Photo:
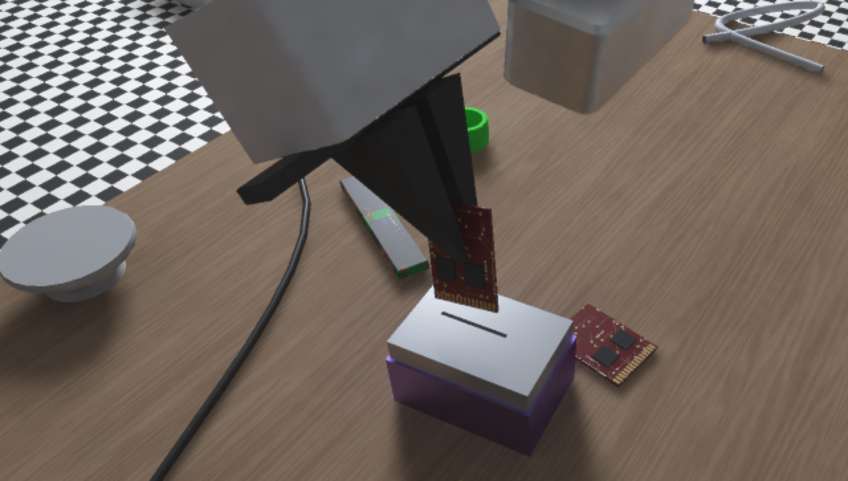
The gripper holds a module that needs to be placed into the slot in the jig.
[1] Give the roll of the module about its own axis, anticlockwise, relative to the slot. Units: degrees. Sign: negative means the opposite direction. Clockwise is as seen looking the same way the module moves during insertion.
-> -5
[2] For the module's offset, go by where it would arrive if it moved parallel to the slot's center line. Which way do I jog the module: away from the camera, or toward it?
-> away
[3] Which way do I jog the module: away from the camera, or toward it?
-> away
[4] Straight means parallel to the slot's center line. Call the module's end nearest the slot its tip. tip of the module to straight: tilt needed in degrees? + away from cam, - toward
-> +20°
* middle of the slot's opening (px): (473, 324)
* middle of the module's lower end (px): (466, 305)
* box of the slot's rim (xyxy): [440, 311, 507, 338]
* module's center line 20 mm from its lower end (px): (461, 259)
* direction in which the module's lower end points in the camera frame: [0.04, 0.91, 0.41]
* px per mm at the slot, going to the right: 2.4
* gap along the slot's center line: 16.3 mm
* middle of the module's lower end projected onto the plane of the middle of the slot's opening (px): (468, 331)
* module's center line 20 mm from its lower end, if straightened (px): (462, 269)
